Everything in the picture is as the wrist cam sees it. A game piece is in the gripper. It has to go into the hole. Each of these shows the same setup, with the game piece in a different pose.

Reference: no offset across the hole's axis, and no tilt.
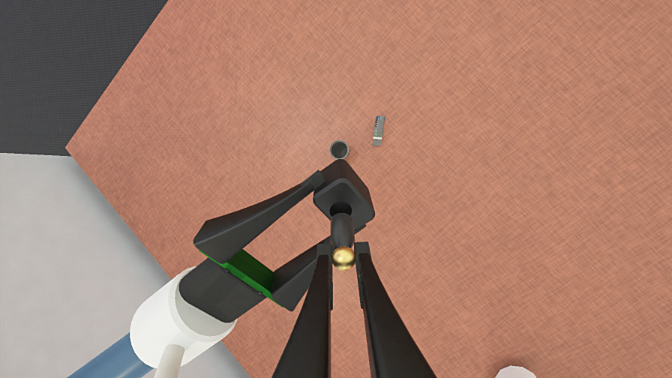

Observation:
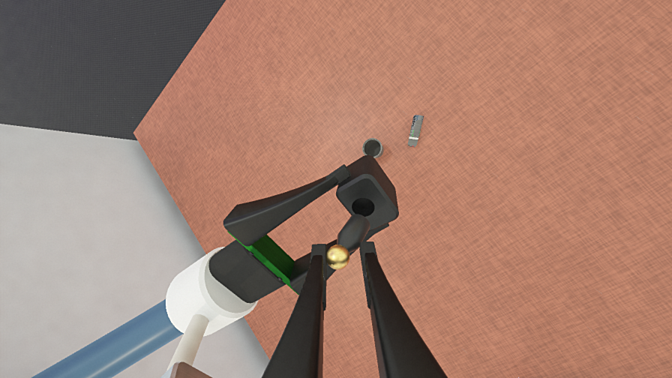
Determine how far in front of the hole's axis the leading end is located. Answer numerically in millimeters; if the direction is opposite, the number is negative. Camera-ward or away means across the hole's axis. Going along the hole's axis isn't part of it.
-3.1
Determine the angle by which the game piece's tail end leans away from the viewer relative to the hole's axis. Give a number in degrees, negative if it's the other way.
+1
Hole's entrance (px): [363, 207]

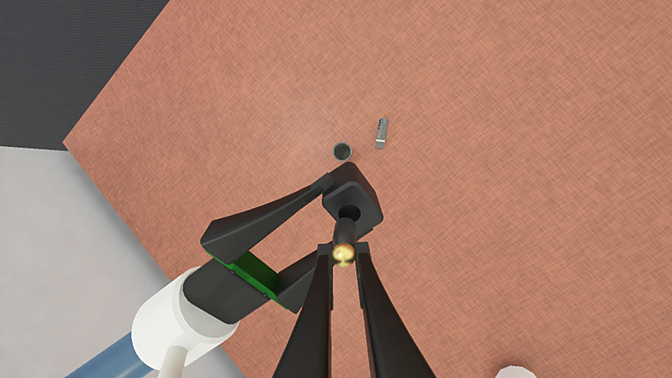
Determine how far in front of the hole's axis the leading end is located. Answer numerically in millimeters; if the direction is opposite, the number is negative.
-2.7
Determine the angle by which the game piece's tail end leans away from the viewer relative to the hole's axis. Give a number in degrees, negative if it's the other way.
-12
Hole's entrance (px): [349, 214]
